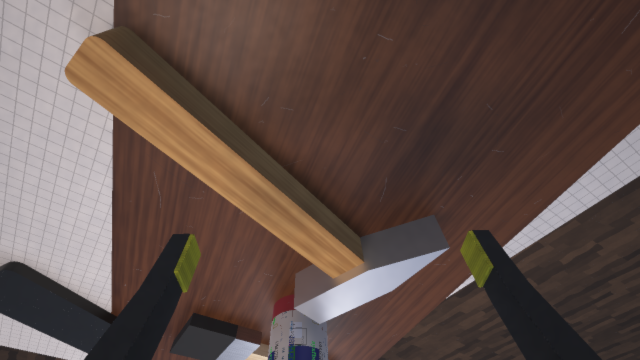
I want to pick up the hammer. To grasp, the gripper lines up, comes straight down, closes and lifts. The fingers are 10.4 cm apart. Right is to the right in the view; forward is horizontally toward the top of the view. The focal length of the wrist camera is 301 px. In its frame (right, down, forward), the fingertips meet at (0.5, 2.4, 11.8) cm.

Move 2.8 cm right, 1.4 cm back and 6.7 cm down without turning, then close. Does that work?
No

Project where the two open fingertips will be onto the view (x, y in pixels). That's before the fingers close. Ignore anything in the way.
(285, 174) and (458, 172)

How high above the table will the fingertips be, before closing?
1.0 cm

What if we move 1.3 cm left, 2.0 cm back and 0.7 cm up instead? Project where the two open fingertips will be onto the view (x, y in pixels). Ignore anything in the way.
(172, 291) and (424, 287)

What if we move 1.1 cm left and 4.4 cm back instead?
(197, 308) and (415, 304)

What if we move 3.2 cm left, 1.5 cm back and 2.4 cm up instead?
(94, 327) and (391, 321)

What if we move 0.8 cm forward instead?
(193, 230) and (469, 227)
